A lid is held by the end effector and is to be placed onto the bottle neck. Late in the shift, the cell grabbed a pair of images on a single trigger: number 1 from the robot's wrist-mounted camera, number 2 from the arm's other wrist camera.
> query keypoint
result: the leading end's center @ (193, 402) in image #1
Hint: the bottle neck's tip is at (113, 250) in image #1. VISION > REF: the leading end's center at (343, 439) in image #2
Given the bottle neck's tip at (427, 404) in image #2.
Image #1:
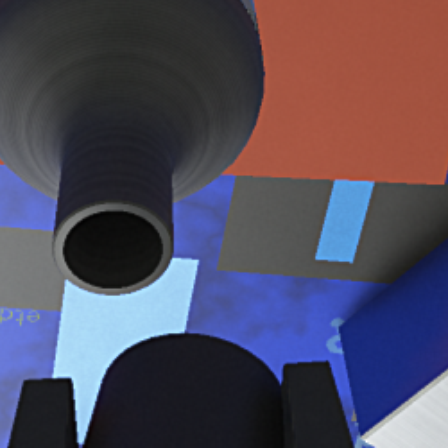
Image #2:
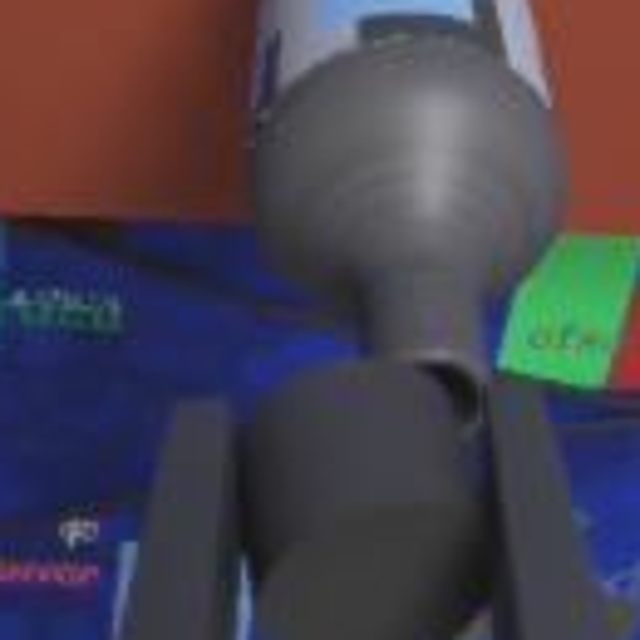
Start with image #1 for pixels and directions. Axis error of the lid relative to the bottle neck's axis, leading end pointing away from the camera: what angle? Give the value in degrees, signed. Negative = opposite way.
0
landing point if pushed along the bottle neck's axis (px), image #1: (189, 314)
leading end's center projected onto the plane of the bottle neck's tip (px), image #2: (341, 334)
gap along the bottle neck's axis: 11.4 mm

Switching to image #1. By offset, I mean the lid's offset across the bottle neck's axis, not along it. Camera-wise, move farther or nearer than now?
Nearer

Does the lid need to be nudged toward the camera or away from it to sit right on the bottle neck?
Toward it
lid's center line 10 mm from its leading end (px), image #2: (370, 547)

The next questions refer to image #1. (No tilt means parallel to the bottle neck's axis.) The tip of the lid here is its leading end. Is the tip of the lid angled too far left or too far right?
Too far right

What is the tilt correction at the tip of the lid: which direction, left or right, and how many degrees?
Left, 10°
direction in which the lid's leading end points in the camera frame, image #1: [0.06, -0.45, 0.89]
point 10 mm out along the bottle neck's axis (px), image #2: (435, 497)
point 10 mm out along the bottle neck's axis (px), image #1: (109, 324)

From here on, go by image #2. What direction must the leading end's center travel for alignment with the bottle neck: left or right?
right

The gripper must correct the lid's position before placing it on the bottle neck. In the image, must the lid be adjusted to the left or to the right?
To the right
